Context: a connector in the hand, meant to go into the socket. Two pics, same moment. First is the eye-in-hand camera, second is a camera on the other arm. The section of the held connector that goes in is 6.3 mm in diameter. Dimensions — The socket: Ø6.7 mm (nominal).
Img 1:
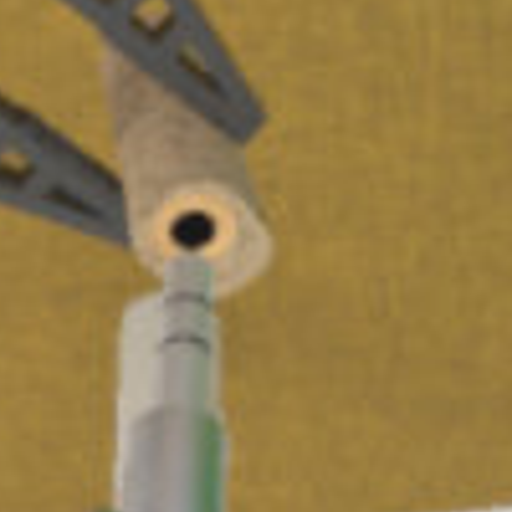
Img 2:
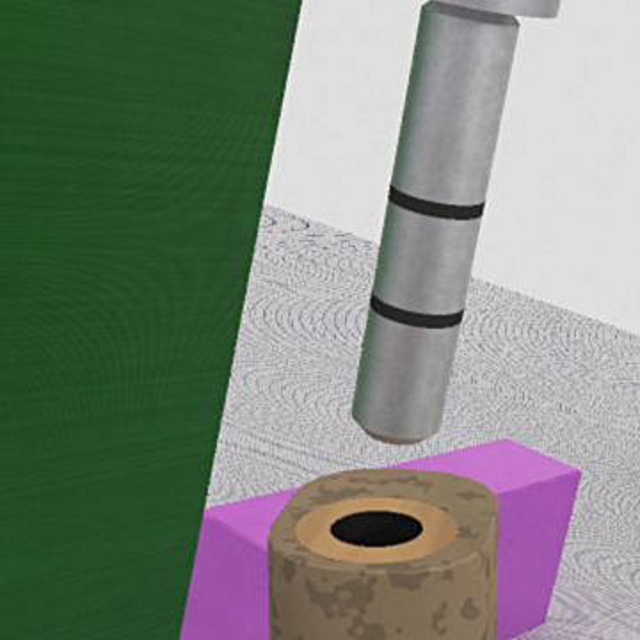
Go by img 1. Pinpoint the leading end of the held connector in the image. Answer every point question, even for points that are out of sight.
[190, 266]
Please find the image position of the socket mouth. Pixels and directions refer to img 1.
[193, 230]
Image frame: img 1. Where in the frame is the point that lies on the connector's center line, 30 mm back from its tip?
[177, 438]
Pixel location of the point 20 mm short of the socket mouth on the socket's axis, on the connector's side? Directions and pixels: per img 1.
[218, 324]
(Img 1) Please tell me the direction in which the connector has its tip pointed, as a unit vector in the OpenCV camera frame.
[0.04, -0.42, 0.91]
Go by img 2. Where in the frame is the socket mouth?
[376, 528]
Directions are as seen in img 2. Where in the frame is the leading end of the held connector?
[393, 430]
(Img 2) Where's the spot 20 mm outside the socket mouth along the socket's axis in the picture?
[377, 253]
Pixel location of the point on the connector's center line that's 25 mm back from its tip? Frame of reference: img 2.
[459, 78]
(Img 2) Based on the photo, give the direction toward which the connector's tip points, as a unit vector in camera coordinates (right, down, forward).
[-0.18, 0.94, 0.29]
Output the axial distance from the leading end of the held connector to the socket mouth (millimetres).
8 mm
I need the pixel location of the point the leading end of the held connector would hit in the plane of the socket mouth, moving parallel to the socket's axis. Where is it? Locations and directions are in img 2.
[393, 534]
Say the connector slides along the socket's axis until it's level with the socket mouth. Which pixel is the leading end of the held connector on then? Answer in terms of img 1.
[182, 232]
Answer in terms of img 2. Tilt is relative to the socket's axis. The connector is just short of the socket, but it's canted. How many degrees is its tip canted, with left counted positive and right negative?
+9°
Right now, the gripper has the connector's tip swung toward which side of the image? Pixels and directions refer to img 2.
Left
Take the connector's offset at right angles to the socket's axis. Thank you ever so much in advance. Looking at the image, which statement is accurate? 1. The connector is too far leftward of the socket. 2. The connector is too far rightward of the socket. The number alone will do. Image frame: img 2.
2
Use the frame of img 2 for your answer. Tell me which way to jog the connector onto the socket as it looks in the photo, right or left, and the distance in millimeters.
Left, 1 millimeter
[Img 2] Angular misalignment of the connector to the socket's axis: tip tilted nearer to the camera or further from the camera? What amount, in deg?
Further, 6°
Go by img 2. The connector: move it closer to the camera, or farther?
Farther
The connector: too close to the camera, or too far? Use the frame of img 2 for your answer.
Too close
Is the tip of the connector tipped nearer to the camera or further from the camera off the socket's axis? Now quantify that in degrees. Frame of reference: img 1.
0°
